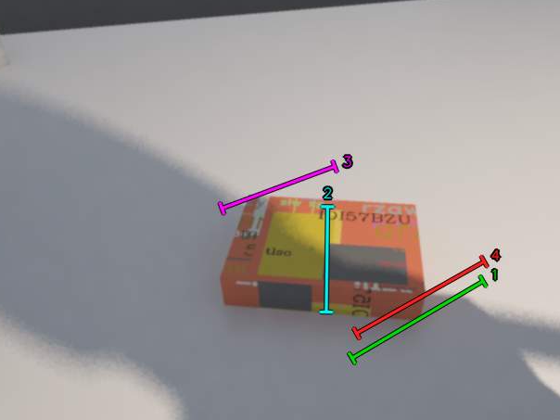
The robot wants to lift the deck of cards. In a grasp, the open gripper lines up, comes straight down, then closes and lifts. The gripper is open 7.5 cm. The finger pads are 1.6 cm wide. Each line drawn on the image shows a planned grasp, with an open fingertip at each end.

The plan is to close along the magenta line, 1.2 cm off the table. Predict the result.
A finger catches its edge, and pushes it aside.
